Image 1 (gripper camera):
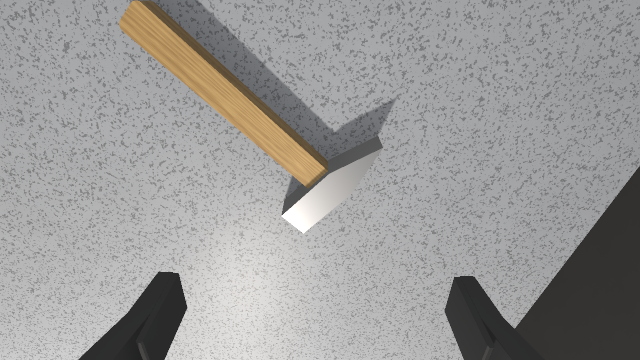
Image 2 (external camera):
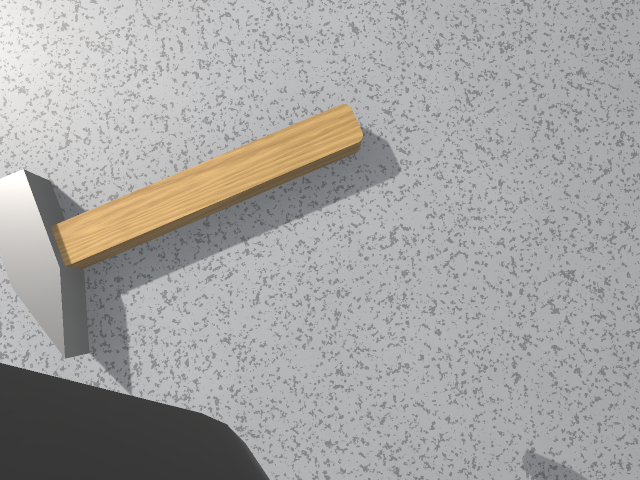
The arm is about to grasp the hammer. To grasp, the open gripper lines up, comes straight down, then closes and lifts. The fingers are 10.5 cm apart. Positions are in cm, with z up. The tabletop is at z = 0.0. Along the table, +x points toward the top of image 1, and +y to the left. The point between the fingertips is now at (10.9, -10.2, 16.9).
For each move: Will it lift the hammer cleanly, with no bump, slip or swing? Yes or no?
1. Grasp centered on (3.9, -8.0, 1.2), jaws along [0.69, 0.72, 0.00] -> Yes
